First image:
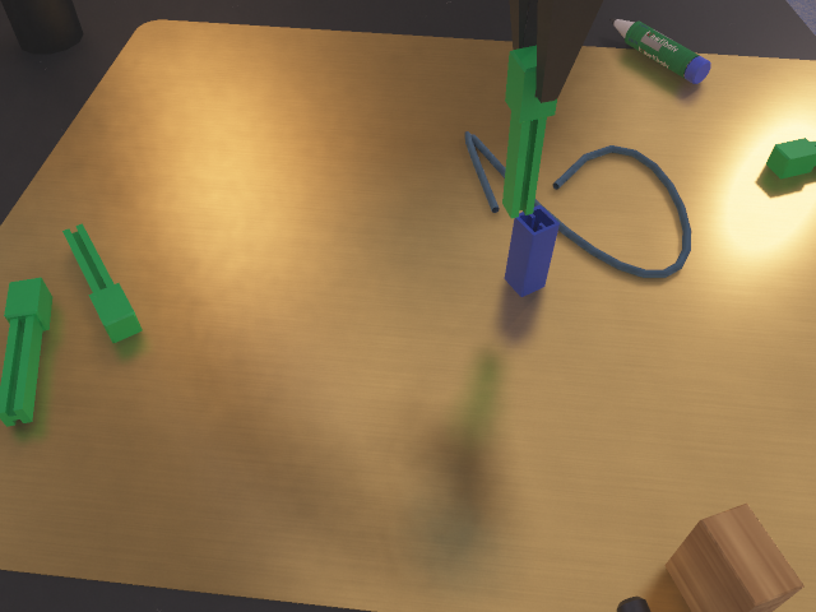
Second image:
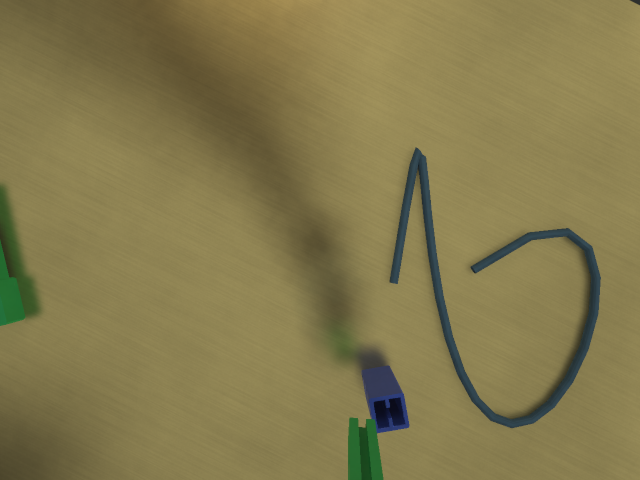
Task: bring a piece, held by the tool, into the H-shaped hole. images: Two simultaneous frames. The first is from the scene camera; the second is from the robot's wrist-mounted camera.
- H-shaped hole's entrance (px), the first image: (537, 219)
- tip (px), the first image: (517, 208)
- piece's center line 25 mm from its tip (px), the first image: (522, 166)
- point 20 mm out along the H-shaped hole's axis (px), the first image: (543, 187)
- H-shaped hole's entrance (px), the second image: (389, 413)
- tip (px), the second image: (361, 431)
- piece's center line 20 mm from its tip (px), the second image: (362, 453)
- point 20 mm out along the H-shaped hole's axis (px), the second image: (395, 431)
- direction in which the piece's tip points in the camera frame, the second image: [0.06, -0.02, 1.00]
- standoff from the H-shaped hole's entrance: 13.5 mm
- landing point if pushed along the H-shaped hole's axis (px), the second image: (359, 418)
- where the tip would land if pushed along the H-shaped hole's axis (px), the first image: (513, 229)
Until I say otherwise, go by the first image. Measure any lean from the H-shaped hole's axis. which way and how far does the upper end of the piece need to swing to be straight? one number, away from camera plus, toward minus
+2°
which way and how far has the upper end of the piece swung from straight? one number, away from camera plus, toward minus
-2°
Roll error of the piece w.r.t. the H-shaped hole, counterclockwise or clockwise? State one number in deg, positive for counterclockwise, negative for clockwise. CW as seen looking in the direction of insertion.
-13
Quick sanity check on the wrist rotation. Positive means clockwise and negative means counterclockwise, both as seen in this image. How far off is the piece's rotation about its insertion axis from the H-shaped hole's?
13°
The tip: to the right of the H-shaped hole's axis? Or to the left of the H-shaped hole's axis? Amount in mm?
10.0 mm left
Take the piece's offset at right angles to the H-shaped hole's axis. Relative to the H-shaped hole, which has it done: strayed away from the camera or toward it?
toward
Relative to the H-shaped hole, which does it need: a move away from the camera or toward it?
away
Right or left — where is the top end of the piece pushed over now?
It is pushed over to the left.
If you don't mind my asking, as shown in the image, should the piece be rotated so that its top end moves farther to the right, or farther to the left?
Its top end should move 2° farther to the right.
